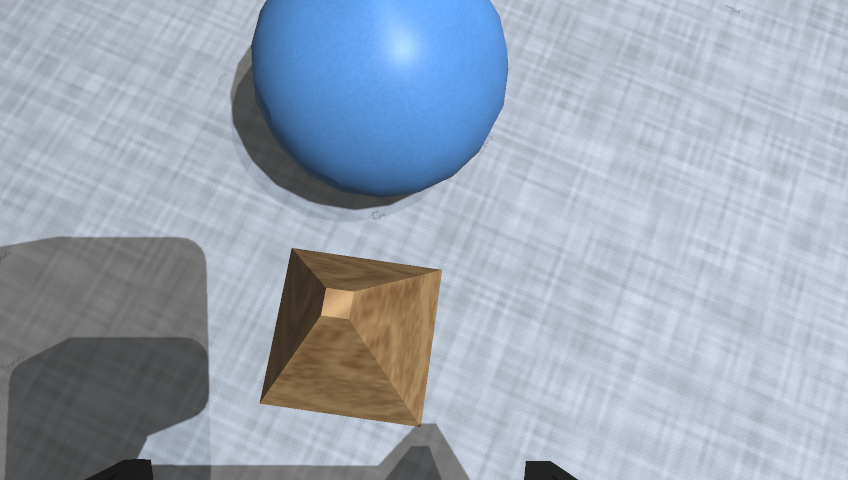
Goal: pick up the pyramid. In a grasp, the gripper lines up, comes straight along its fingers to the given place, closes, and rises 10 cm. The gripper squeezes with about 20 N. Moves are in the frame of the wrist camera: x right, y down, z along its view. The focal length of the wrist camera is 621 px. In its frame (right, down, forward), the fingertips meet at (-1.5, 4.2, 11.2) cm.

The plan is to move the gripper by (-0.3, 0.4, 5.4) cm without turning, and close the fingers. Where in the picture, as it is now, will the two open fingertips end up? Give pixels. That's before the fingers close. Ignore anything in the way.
(230, 411) and (481, 412)

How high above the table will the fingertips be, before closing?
0.4 cm

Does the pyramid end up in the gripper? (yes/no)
no
